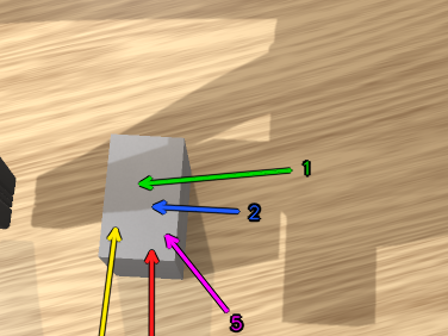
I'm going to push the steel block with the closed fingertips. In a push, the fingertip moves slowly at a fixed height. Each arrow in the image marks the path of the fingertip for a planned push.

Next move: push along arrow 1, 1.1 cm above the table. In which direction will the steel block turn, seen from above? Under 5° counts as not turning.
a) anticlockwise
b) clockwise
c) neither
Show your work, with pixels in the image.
The push goes from (289, 170) to (141, 183).
In the image, it goes mostly left.
The center of mass is at (148, 210). Projected to the push's height, it's at (151, 216).
The push's line passes above the center of mass.
Pushing left, above the center of mass, turns it counterclockwise.
Answer: a
